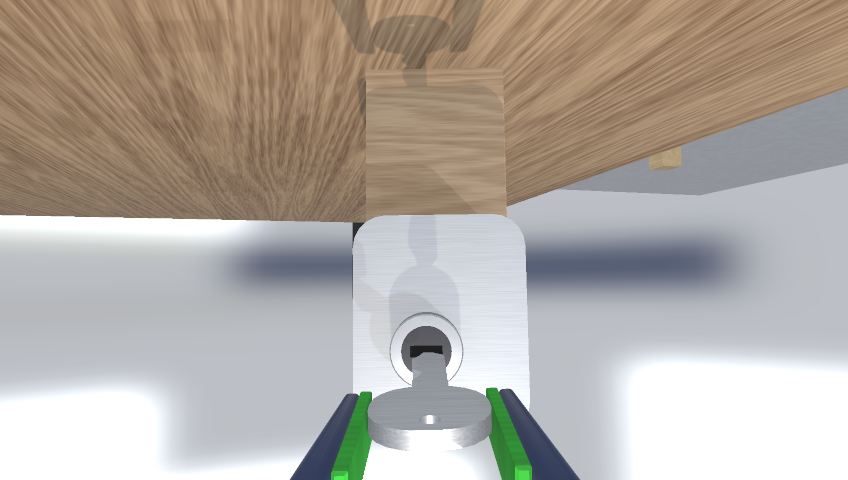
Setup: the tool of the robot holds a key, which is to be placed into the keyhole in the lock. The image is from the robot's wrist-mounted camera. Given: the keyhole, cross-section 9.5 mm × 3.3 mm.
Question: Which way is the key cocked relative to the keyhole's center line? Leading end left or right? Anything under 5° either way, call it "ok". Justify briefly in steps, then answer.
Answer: Leading end at x=427, y=357
50 mm back along its center line: x=430, y=431
If it were straight, that would be at x=427, y=396
The difference has a component of 2.9 px right
At about 5.55 px/mm, that's 2.9 / 5.55 = 0.5 mm
Its tail end leans asin(0.5 / 50) = 1° that way, so its leading end points left
Answer: ok
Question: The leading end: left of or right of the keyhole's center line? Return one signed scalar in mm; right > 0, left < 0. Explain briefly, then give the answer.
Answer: Leading end at x=427, y=357, keyhole at x=426, y=351
Gap along the axis ≈ 7.5 mm
Pushed straight in, it lands at x=427, y=353
Its miss has a component of 1.5 px right
Scale that way ≈ 3.43 px/mm
Offset = 1.5 / 3.43 = 0.4 mm
Answer: 0.4
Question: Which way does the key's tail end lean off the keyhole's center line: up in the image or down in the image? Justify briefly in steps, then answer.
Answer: Leading end at x=427, y=357
50 mm back along its center line: x=430, y=431
If it were straight, that would be at x=427, y=396
The difference has a component of 35.5 px down in the image
At about 5.69 px/mm, that's 35.5 / 5.69 = 6.2 mm
Its tail end leans asin(6.2 / 50) = 7° that way, so its leading end points up in the image
Answer: Down
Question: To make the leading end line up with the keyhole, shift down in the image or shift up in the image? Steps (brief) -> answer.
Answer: Leading end at x=427, y=357, keyhole at x=426, y=351
Gap along the axis ≈ 7.5 mm
Pushed straight in, it lands at x=427, y=353
Its miss has a component of 2.3 px down in the image
Scale that way ≈ 3.48 px/mm
Offset = 2.3 / 3.48 = 0.7 mm
Answer: Up
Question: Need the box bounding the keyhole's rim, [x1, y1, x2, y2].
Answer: [410, 345, 442, 357]
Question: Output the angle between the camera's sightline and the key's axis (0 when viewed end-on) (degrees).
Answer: 15°
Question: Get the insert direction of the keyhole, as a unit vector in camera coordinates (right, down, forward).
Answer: [0.01, 0.09, 1.00]
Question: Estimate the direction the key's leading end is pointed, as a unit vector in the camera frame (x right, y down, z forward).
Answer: [0.00, -0.04, 1.00]
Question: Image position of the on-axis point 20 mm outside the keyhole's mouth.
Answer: x=426, y=361
